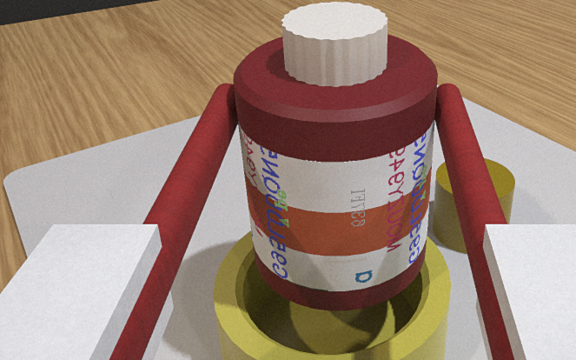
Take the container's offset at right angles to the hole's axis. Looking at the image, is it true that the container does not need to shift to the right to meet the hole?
Yes

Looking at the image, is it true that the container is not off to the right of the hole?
No

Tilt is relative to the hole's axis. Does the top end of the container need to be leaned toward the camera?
No

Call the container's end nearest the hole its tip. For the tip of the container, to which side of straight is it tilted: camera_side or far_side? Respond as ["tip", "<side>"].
["tip", "far_side"]

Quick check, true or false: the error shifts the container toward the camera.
False
